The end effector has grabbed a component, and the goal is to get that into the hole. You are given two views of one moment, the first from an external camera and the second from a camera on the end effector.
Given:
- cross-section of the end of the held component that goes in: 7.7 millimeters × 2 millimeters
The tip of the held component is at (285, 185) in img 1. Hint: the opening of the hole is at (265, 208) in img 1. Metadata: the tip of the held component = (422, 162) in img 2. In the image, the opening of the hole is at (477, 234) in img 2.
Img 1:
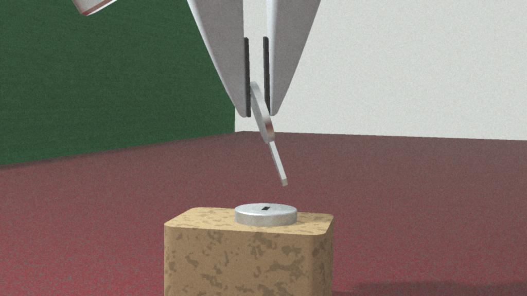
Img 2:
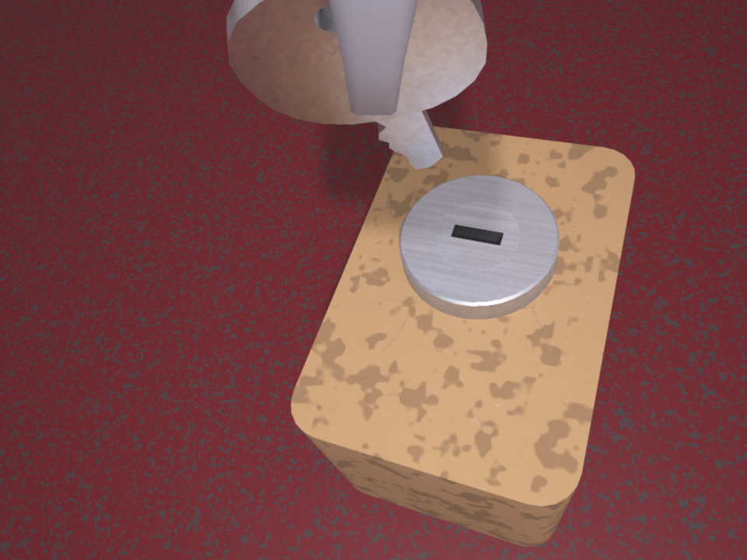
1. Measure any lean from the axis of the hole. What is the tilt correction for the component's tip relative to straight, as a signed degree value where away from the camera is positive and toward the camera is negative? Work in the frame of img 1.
+4°

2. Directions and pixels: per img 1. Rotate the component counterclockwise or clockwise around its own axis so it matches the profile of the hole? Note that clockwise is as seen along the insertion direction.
Clockwise

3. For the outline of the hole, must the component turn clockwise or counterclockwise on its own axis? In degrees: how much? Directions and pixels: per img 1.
Clockwise, 19 deg

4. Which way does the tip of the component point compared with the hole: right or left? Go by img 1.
Right

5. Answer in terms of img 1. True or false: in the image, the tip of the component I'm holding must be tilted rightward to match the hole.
False

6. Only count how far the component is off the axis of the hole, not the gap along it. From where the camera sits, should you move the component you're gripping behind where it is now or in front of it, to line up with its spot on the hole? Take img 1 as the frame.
In front

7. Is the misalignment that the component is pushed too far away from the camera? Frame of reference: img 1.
Yes
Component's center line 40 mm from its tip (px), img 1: (255, 97)
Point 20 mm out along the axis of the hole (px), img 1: (266, 160)
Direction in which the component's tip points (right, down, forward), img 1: [0.32, 0.95, -0.01]
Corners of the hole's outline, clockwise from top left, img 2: (454, 224), (503, 233), (500, 245), (450, 236)
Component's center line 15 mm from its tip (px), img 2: (399, 122)
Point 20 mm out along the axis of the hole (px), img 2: (472, 151)
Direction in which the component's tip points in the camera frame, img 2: [0.29, 0.19, 0.94]
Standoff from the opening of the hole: 8.5 mm
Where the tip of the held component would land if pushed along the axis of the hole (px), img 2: (427, 195)
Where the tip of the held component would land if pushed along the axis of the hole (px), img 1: (285, 205)

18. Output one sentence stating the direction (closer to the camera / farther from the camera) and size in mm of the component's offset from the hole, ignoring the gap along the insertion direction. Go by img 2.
The component is 9.5 mm farther from the camera.
